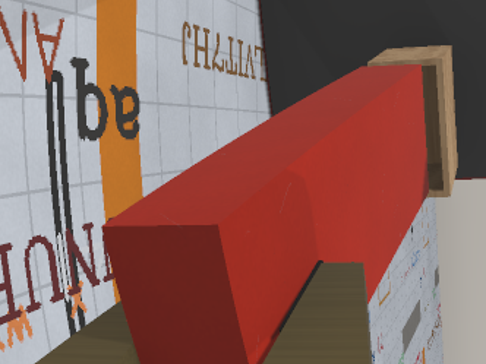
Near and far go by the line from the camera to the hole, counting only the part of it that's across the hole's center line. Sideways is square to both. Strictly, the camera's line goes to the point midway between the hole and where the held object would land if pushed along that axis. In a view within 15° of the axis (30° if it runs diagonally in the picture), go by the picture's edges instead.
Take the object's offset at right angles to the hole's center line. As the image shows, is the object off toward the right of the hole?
No
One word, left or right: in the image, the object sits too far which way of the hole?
left
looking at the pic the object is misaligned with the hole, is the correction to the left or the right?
to the right
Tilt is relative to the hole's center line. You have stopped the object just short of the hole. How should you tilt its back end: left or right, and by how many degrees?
Right, 4°
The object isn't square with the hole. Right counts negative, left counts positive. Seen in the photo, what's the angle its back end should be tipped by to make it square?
-4°
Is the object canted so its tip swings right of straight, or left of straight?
Right
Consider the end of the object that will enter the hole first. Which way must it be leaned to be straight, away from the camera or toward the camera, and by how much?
Away from the camera, 3°
